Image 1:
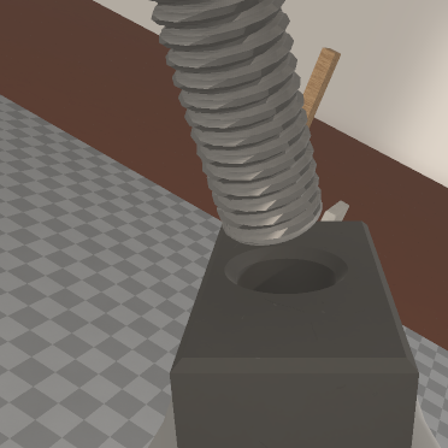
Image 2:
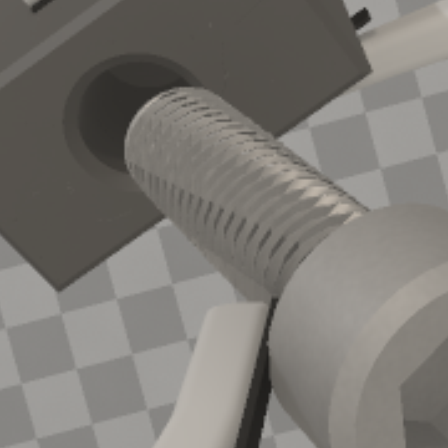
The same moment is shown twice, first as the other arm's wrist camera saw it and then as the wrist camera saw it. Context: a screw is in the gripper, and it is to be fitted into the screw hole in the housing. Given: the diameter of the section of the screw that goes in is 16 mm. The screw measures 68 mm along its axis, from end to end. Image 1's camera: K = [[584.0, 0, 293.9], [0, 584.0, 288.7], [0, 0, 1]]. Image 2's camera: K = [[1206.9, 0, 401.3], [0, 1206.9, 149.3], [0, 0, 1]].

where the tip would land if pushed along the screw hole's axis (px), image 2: [180, 111]
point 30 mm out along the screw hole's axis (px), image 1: [285, 80]
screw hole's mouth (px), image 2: [140, 124]
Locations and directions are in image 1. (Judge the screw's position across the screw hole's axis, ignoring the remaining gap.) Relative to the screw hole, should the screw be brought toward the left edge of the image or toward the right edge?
It should be brought toward the right edge.
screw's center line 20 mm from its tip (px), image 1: [240, 91]
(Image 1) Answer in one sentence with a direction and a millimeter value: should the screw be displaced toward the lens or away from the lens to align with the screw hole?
It should be displaced 5.5 mm away from the lens.
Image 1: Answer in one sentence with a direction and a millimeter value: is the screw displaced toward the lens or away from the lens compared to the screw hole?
It is displaced 5.5 mm toward the lens.
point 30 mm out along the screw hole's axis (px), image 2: [131, 220]
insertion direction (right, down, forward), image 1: [0.00, 0.91, 0.42]
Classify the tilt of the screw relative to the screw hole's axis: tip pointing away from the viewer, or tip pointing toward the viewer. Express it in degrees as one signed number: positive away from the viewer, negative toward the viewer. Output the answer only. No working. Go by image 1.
18.2
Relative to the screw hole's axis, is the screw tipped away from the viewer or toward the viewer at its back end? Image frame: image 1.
toward
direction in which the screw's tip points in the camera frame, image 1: [0.18, 0.71, 0.68]
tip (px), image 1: [273, 215]
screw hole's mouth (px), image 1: [286, 267]
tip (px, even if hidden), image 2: [180, 142]
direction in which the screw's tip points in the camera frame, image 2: [-0.51, -0.32, 0.80]
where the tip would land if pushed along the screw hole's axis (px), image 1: [274, 280]
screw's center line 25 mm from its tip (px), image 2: [258, 212]
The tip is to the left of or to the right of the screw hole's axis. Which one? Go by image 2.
right
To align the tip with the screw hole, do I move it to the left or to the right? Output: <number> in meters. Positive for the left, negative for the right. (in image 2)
0.0054
